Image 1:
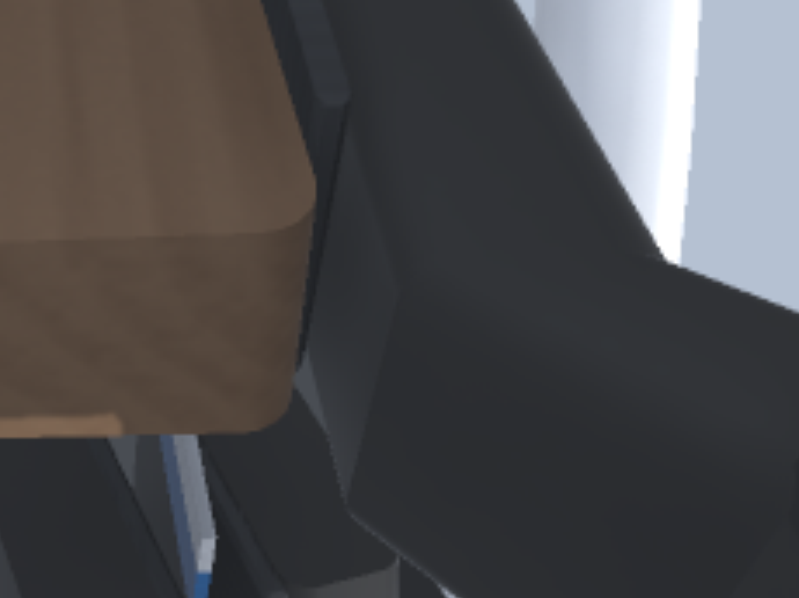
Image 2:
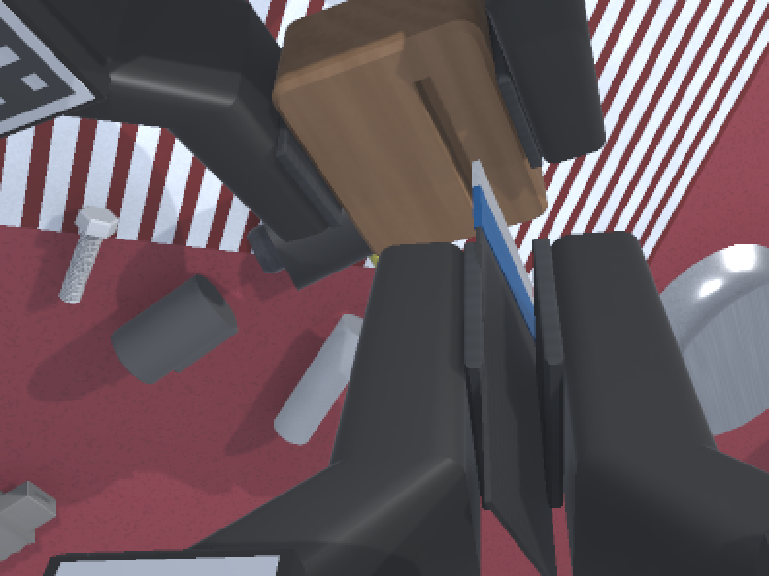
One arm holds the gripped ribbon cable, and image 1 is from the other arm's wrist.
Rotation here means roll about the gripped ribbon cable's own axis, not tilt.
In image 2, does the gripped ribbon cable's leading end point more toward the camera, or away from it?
Away
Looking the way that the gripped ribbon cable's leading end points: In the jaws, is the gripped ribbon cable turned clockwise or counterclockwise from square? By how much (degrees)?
Counterclockwise, 14 degrees
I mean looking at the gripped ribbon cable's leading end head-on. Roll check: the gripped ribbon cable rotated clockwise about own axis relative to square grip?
Yes
